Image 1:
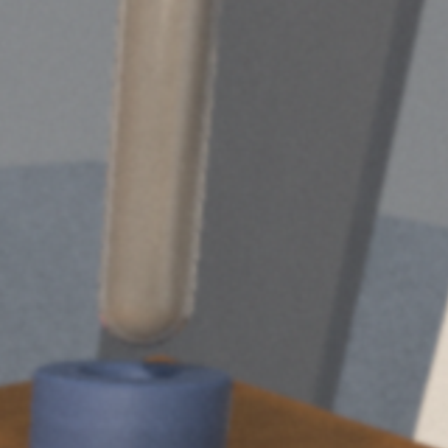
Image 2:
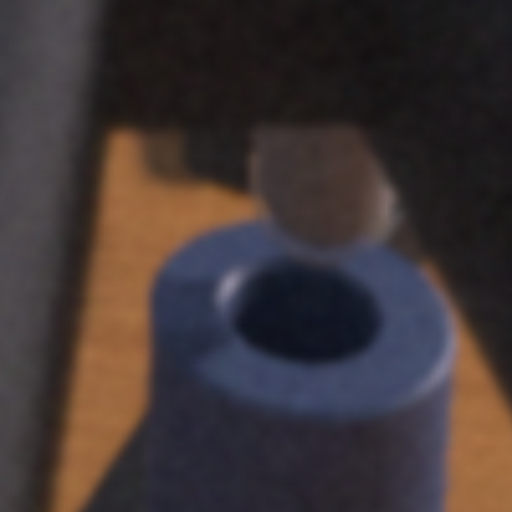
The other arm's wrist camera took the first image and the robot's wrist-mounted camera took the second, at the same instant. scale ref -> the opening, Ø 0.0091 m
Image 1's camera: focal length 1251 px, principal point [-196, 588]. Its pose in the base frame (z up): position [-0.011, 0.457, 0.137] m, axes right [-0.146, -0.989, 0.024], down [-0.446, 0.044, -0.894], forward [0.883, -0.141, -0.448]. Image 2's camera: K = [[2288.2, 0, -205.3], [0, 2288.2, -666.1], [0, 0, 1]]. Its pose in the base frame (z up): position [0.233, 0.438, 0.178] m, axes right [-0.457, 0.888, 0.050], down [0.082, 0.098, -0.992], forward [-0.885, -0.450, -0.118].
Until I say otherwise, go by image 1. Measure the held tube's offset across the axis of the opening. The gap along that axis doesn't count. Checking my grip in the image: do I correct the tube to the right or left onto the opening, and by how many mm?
Left, 1 mm

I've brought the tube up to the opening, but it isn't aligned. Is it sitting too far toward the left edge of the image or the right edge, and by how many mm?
The right edge, 1 mm

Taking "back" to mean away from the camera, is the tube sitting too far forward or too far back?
too far forward
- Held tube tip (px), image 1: [141, 346]
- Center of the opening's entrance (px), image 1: [132, 371]
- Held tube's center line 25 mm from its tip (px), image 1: [164, 53]
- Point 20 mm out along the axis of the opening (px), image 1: [149, 148]
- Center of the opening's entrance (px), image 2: [300, 309]
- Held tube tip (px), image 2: [318, 250]
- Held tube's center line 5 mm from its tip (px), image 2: [320, 180]
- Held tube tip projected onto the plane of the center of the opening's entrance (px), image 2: [316, 286]
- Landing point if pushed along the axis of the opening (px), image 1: [139, 374]

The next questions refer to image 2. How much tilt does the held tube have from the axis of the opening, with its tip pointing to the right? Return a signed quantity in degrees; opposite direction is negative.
0

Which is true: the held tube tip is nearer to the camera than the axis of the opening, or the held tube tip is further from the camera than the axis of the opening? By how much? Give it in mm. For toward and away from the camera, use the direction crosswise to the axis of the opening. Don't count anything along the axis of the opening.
Further, 2 mm

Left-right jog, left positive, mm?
1 mm

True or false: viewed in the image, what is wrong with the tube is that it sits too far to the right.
True
